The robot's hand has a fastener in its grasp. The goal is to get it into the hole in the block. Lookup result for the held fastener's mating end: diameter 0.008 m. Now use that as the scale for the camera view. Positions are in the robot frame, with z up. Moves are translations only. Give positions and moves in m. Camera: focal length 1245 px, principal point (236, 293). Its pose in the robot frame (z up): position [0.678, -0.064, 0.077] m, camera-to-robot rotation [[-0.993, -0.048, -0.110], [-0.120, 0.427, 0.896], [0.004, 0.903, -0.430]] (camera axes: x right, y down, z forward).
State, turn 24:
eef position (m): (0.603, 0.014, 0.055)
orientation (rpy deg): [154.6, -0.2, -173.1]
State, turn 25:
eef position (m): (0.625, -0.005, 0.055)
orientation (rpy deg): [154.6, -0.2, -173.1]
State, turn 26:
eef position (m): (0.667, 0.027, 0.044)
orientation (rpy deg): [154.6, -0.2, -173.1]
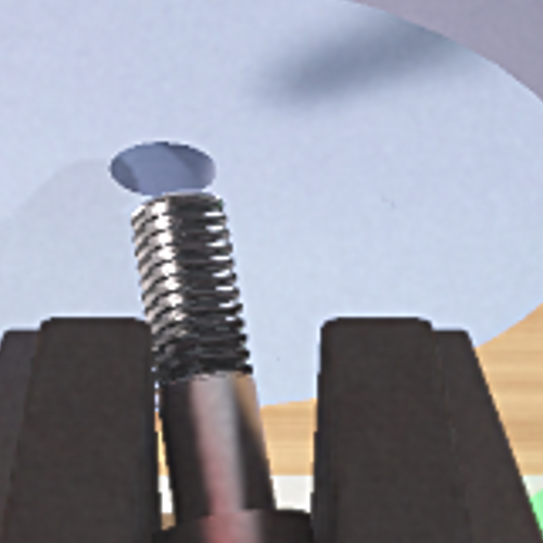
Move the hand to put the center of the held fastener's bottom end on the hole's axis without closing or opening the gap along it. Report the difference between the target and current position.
(0.001, 0.007, 0.000)

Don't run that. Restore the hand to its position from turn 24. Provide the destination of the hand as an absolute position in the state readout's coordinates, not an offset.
(0.603, 0.014, 0.055)

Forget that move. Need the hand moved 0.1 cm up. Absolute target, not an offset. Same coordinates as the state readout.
(0.667, 0.027, 0.045)
